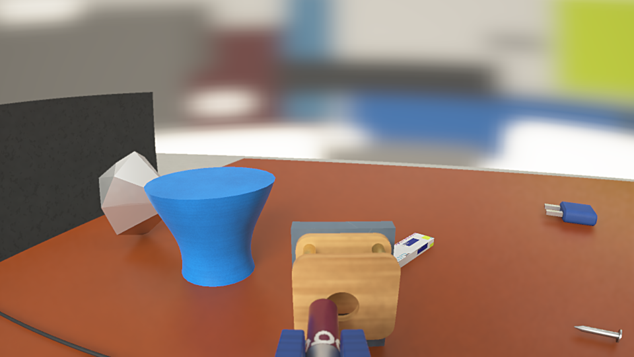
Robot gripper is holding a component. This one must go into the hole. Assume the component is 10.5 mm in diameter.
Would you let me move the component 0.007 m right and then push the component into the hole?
Yes. It's already straight, so go ahead.
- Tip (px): (323, 309)
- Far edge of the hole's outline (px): (341, 321)
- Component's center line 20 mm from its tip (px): (322, 345)
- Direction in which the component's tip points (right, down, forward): [0.00, -0.23, 0.97]
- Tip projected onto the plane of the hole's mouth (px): (323, 307)
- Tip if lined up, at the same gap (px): (341, 309)
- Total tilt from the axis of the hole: 0°
